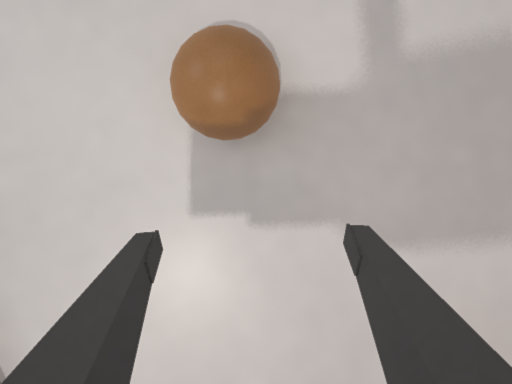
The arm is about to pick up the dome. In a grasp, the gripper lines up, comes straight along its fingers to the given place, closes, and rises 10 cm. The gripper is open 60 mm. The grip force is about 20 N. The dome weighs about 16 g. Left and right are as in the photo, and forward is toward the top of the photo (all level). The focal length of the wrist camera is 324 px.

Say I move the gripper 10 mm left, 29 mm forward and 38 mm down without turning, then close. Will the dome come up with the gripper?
No

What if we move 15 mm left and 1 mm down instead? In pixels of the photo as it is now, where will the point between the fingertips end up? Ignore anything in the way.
[208, 236]
